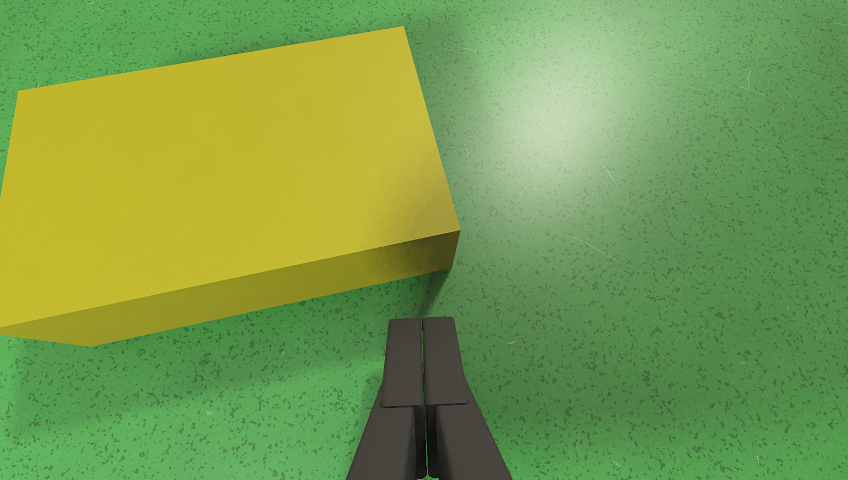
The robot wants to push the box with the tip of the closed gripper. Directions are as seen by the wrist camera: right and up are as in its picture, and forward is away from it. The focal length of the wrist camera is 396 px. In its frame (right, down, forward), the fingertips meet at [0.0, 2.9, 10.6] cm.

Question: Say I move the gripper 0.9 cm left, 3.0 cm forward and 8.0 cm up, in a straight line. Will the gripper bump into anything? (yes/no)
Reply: yes
